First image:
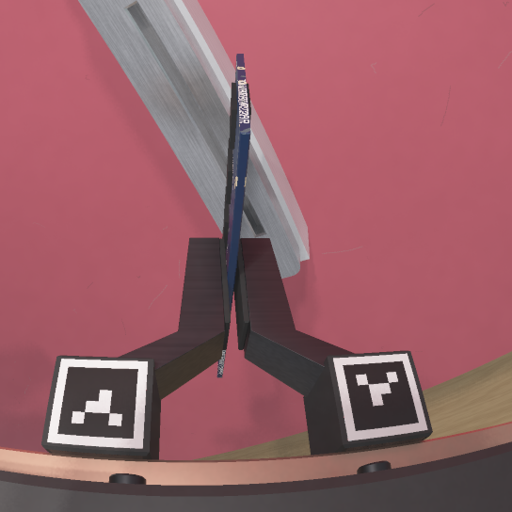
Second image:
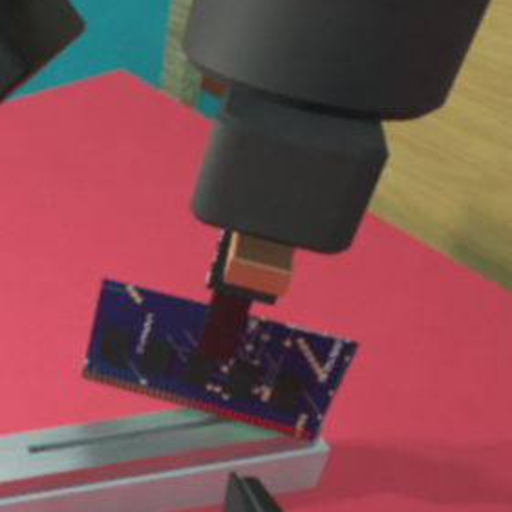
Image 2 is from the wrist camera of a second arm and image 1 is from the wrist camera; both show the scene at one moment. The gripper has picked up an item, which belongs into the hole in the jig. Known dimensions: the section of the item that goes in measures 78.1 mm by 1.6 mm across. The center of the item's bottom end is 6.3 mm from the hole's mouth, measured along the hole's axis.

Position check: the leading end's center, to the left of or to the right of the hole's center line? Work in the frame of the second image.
Right
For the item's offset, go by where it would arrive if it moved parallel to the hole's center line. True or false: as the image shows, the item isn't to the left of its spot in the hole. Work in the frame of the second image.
True
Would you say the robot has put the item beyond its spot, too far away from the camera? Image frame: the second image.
Yes
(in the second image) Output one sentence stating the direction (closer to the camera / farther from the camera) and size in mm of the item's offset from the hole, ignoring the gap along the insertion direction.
The item is 8.5 mm farther from the camera.
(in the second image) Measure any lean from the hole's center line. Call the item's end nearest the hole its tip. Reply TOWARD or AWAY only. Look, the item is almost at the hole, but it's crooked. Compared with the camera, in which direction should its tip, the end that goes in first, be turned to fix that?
AWAY
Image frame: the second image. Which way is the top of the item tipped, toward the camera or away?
away
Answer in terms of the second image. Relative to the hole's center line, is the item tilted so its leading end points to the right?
No
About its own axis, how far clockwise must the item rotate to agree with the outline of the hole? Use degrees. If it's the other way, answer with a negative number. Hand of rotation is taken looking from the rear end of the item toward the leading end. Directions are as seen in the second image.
-29
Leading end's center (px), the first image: [231, 186]
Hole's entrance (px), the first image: [204, 129]
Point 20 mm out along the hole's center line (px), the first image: [191, 161]
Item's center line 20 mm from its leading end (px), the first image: [230, 234]
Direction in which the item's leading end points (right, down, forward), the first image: [0.08, -0.76, 0.65]
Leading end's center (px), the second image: [194, 408]
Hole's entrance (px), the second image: [144, 431]
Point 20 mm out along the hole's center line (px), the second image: [151, 387]
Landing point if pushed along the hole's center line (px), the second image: [191, 421]
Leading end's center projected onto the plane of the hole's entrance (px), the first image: [233, 175]
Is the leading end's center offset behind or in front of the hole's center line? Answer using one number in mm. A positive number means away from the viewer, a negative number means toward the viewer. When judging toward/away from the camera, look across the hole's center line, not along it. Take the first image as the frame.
12.0
